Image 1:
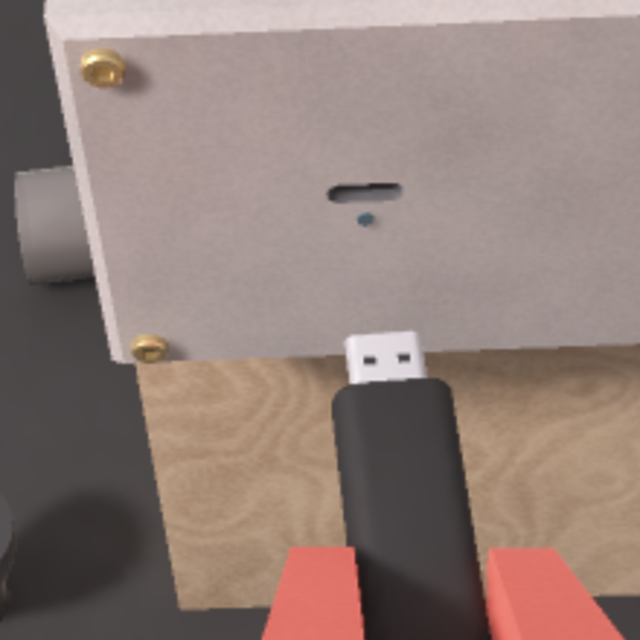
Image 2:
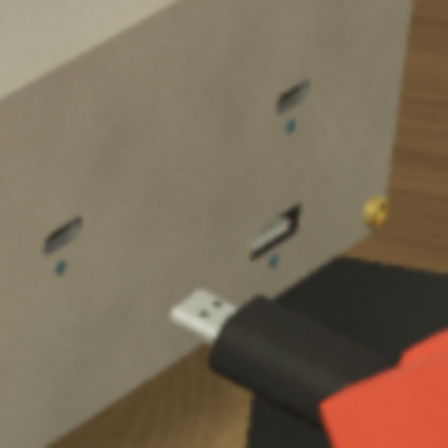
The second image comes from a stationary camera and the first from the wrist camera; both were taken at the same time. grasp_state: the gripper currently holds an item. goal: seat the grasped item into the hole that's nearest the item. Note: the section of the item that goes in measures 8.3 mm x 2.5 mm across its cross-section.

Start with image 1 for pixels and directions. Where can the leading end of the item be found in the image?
(382, 337)
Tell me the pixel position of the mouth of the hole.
(365, 193)
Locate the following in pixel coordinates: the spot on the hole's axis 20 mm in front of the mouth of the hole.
(375, 334)
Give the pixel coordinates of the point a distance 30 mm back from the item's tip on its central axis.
(419, 606)
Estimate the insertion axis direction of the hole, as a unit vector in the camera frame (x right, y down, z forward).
[-0.01, -0.75, 0.66]
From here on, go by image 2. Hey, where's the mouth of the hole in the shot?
(62, 236)
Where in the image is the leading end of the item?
(185, 305)
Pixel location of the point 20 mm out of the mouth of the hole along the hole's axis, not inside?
(198, 290)
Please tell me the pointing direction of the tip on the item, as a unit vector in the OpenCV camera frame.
[-0.77, -0.41, 0.48]
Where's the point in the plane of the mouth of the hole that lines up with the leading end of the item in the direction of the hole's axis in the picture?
(63, 257)
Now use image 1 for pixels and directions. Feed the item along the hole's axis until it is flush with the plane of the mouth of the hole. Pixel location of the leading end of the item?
(373, 211)
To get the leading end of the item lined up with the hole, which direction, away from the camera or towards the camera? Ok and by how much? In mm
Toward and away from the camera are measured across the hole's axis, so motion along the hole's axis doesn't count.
Towards, 3.4 mm
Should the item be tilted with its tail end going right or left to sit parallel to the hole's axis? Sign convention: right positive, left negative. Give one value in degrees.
-3.2
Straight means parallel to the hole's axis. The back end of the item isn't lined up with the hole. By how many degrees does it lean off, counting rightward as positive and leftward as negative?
+3.2°
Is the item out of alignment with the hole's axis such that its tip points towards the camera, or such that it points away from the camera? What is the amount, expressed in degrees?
Towards, 9.4°
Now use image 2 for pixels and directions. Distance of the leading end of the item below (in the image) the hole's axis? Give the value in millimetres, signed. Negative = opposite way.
2.4
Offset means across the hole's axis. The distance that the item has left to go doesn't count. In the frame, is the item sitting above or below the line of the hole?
Below
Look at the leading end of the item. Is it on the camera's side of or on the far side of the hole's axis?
Far side
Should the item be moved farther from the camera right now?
No
